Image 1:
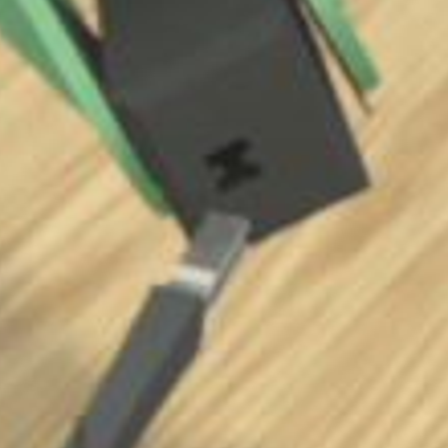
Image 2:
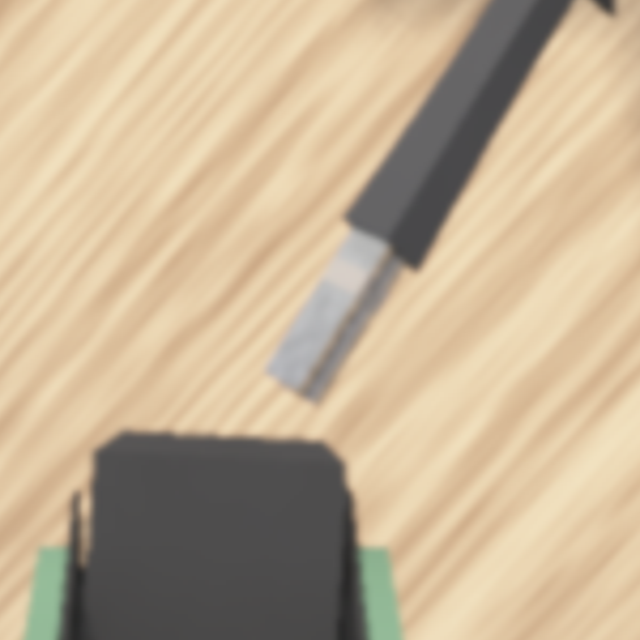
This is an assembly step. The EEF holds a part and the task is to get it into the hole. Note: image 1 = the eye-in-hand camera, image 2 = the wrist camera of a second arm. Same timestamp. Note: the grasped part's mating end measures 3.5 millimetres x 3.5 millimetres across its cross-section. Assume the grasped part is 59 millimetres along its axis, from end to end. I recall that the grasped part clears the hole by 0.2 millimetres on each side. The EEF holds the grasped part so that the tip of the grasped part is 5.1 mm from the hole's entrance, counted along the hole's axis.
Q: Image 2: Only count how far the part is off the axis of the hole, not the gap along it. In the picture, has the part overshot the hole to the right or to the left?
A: It has overshot to the right.
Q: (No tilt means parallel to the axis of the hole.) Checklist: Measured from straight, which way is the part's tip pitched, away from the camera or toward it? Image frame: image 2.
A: The tip is pitched 3° away from the camera.
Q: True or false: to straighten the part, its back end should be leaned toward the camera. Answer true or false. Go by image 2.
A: false
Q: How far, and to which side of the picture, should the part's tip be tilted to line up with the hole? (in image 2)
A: 29° to the right
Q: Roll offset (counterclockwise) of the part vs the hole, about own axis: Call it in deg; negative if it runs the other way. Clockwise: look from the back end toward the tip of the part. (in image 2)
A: -29
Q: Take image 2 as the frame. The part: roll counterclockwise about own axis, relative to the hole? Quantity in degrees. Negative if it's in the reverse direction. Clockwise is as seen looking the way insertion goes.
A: -29
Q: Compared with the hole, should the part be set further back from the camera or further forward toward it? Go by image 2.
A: Further forward
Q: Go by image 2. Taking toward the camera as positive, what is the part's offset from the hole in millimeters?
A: -2.9 mm
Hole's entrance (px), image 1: (233, 166)
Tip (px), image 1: (229, 230)
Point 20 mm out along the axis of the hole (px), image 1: (258, 267)
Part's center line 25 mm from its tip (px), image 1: (120, 412)
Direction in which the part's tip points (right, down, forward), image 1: [0.42, -0.70, 0.58]
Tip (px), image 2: (290, 390)
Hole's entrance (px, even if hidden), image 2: (252, 452)
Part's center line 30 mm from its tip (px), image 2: (509, 38)
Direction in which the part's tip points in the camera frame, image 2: [-0.53, 0.85, 0.03]
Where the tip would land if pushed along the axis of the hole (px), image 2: (286, 459)
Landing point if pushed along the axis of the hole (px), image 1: (223, 205)
